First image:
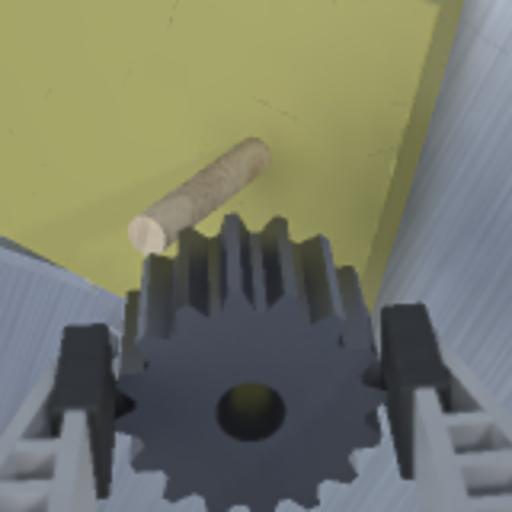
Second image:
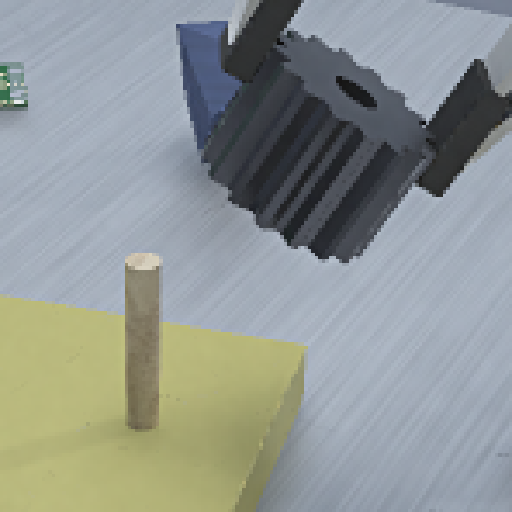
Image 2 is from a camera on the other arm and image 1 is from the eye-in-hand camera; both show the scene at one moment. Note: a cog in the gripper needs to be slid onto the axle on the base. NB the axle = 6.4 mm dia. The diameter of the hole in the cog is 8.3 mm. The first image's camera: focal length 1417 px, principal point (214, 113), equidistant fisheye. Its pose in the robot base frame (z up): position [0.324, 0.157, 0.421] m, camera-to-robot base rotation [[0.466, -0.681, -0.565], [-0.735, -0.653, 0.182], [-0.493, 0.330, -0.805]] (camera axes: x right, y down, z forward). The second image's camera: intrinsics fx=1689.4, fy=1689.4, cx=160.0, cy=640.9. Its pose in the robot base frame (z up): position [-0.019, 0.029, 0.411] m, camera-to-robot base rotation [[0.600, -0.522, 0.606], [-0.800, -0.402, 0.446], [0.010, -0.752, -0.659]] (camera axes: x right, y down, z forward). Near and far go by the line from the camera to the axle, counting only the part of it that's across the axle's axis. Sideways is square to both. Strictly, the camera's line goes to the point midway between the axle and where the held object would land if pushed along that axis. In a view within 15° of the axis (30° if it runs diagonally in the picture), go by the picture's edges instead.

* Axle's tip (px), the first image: (146, 236)
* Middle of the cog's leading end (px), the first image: (245, 325)
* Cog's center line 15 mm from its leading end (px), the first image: (249, 384)
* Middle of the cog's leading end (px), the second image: (282, 199)
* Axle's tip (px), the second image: (143, 260)
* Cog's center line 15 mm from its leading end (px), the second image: (333, 126)
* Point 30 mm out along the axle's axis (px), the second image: (143, 94)
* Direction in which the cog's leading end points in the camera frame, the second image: [-0.51, 0.64, 0.57]
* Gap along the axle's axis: 0.0134 m
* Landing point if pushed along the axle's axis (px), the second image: (277, 270)
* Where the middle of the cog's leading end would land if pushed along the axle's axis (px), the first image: (291, 281)

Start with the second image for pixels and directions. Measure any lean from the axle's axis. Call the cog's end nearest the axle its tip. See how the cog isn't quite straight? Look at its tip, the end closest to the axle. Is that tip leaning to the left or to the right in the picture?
Left

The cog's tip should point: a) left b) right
b
